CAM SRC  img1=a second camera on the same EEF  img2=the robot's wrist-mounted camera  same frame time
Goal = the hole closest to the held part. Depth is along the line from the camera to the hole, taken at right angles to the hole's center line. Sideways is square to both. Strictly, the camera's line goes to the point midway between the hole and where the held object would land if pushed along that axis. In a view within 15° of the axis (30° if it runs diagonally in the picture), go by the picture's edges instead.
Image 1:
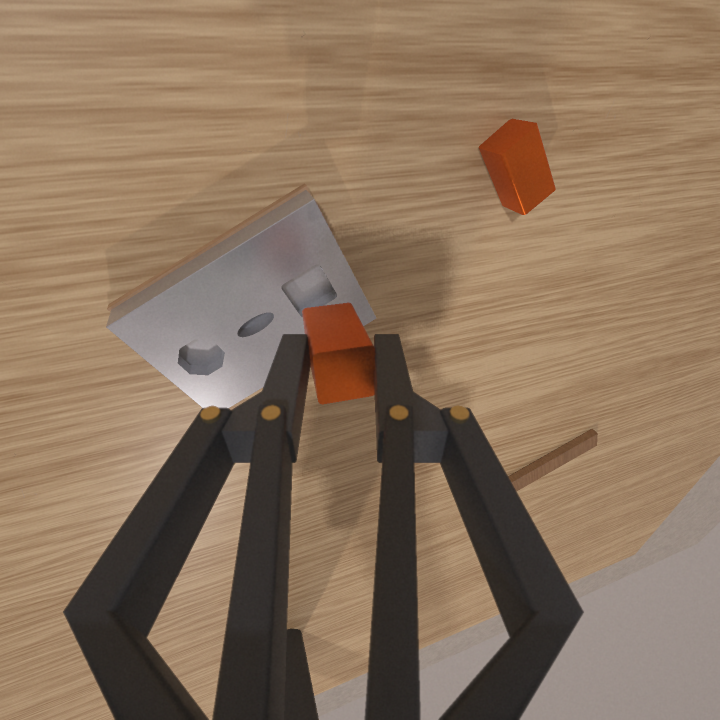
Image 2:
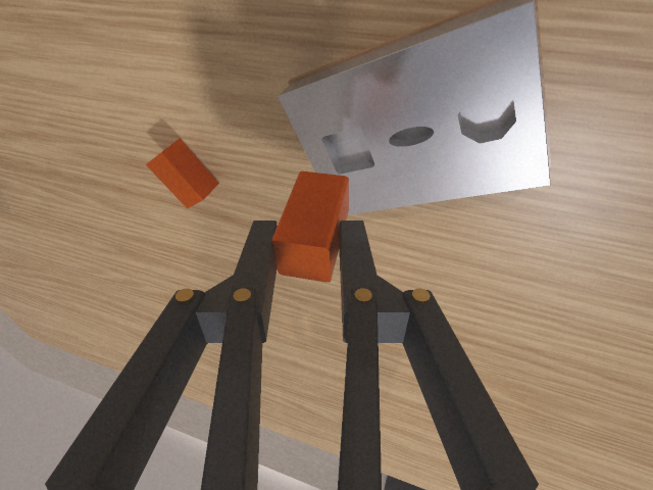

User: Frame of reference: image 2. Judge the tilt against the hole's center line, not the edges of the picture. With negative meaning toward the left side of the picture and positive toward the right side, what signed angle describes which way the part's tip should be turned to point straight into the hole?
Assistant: +9°
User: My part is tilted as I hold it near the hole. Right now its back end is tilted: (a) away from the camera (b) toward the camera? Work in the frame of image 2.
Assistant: a
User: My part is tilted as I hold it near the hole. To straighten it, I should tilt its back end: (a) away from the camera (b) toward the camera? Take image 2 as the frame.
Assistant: b
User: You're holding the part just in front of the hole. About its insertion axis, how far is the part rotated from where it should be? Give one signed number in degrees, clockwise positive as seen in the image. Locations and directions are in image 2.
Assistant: +24°
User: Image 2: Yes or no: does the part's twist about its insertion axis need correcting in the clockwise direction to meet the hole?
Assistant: No
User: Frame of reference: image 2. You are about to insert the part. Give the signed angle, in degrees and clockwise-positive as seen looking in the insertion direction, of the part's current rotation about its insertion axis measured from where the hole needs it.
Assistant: +24°
